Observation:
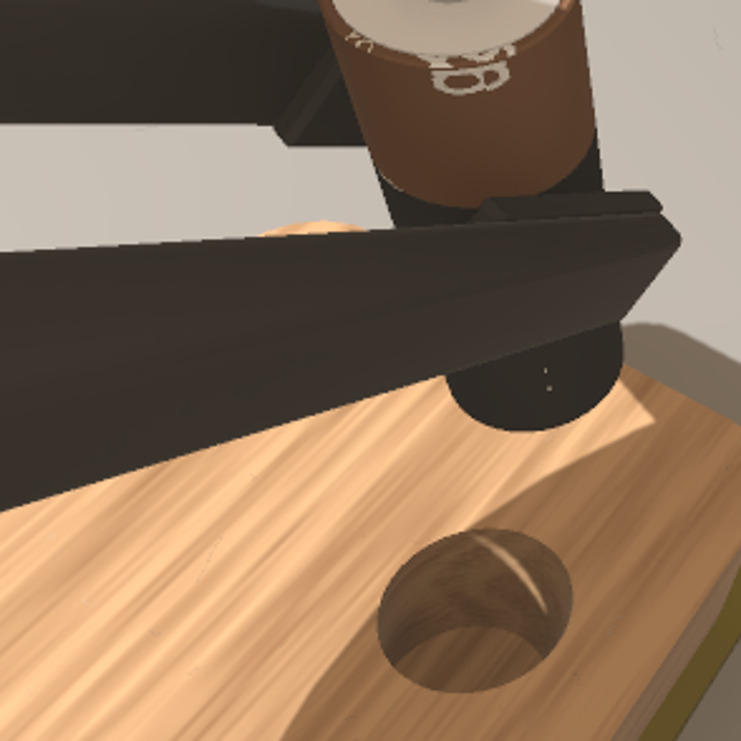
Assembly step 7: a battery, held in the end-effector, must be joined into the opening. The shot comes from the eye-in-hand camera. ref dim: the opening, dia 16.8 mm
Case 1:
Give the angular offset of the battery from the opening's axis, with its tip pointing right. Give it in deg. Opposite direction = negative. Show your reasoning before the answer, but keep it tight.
Tip at [537, 362]
30 mm back along its center line: [493, 166]
If it were straight, that would be at [571, 151]
The difference has a component of 75.0 px left
At about 15.03 px/mm, that's 75.0 / 15.03 = 5.0 mm
Its tail end leans asin(5.0 / 30) = 10° that way, so its tip points right
So: 10
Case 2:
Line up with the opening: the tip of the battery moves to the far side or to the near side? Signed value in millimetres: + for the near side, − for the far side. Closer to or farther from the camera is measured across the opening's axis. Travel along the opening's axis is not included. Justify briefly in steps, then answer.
Tip at [537, 362], opening at [478, 607]
Gap along the axis ≈ 28.3 mm
Pushed straight in, it lands at [514, 507]
Its miss has a component of 101.2 px to the far side
Scale that way ≈ 9.41 px/mm
Offset = 101.2 / 9.41 = 10.8 mm
So: 10.8
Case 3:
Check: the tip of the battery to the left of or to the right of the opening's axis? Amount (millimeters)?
right, 1.9 mm
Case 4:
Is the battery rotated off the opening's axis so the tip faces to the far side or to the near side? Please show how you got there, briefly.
Tip at [537, 362]
30 mm back along its center line: [493, 166]
If it were straight, that would be at [571, 151]
The difference has a component of 19.4 px to the near side
At about 10.25 px/mm, that's 19.4 / 10.25 = 1.9 mm
Its tail end leans asin(1.9 / 30) = 4° that way, so its tip points to the far side
So: far side
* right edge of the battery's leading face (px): [623, 360]
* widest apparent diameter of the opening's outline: 201 px
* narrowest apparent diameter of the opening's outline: 159 px
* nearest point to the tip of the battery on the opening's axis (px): [497, 468]
